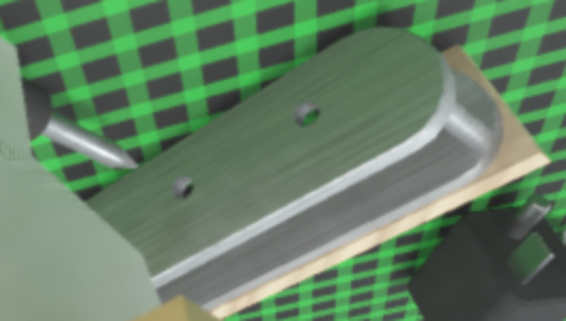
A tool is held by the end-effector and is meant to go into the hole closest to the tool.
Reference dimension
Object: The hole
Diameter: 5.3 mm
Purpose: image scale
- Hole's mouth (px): [182, 188]
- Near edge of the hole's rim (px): [191, 192]
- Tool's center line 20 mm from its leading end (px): [70, 134]
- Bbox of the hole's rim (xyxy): [172, 176, 193, 200]
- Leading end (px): [136, 166]
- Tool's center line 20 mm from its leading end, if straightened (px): [70, 135]
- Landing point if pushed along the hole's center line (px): [182, 188]
